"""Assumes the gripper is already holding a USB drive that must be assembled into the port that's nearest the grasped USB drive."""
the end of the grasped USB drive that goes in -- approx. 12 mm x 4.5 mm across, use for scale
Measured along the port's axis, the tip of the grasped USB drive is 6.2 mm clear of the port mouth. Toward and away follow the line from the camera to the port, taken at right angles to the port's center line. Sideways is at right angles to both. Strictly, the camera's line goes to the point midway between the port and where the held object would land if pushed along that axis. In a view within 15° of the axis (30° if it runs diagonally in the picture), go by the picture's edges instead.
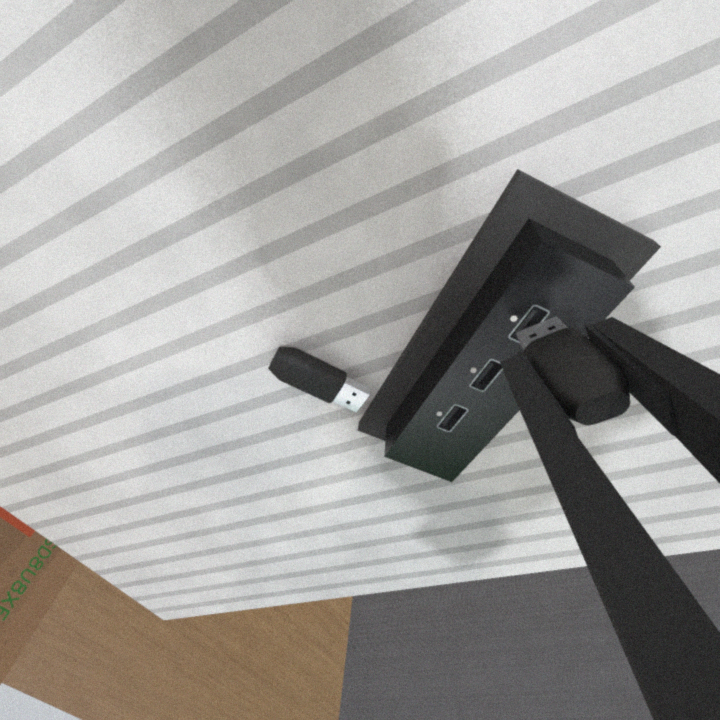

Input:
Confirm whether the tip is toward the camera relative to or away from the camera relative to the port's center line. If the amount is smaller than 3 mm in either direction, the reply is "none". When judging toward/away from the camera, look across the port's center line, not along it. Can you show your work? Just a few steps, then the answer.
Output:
Tip at [538, 330], port at [528, 324]
Gap along the axis ≈ 6.2 mm
Pushed straight in, it lands at [533, 319]
Its miss has a component of 3.3 px toward the camera
Scale that way ≈ 2.72 px/mm
Offset = 3.3 / 2.72 = 1.2 mm
Answer: none
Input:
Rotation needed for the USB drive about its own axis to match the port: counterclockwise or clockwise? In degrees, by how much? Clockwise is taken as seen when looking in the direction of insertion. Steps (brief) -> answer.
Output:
Across its tip, its midline runs from [517, 338] to [558, 322]
Matched to the port, that would run from [526, 347] to [550, 313]
So it's rolled about 39° clockwise
Answer: 39° counterclockwise
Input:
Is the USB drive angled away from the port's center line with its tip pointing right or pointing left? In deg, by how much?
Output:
8° left
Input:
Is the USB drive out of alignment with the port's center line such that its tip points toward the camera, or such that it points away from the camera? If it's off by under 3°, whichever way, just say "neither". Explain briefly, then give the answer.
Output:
Tip at [538, 330]
30 mm back along its center line: [580, 381]
If it were straight, that would be at [565, 398]
The difference has a component of 10.6 px toward the camera
At about 3.16 px/mm, that's 10.6 / 3.16 = 3.4 mm
Its tail end leans asin(3.4 / 30) = 7° that way, so its tip points away from the camera
Answer: away
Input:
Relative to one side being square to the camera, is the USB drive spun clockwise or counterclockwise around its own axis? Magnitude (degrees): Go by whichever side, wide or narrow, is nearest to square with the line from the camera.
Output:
17° clockwise
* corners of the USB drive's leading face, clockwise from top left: [515, 332], [556, 315], [560, 328], [520, 344]
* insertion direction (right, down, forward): [0.10, -0.59, 0.80]
